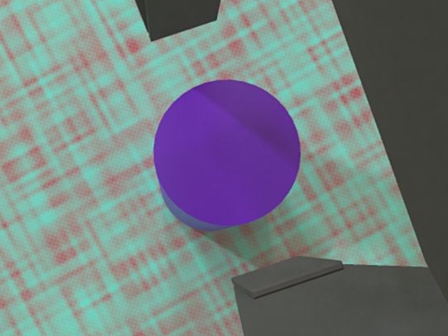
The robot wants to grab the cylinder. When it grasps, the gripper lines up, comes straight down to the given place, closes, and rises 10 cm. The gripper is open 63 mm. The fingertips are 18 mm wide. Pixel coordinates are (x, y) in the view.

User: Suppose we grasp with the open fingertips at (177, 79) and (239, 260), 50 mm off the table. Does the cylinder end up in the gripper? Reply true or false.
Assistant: true
